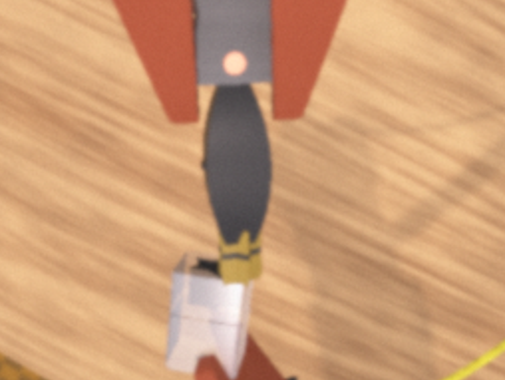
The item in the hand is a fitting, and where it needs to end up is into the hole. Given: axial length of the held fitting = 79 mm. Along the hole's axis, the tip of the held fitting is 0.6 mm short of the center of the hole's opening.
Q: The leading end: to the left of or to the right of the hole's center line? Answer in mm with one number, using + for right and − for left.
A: 5.5

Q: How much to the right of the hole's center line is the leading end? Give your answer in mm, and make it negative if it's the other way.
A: 5.5

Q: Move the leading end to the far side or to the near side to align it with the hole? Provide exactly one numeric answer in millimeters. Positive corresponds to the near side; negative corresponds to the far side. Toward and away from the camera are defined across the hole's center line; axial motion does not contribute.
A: -8.1

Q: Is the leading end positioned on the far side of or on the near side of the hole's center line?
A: Near side

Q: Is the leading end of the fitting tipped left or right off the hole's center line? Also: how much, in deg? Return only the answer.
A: 7° right

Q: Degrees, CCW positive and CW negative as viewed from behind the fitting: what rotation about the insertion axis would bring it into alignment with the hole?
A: -16°

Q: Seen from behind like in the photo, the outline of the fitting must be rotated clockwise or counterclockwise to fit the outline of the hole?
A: clockwise

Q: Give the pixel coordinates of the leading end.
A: (239, 279)

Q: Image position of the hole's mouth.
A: (215, 265)

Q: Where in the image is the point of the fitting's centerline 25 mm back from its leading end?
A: (236, 163)

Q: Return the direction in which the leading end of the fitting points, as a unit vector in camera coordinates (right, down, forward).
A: [0.04, 0.99, 0.14]

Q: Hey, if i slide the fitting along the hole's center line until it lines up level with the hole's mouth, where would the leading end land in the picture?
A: (239, 282)

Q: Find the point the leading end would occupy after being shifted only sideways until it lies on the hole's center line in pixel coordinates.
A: (215, 263)
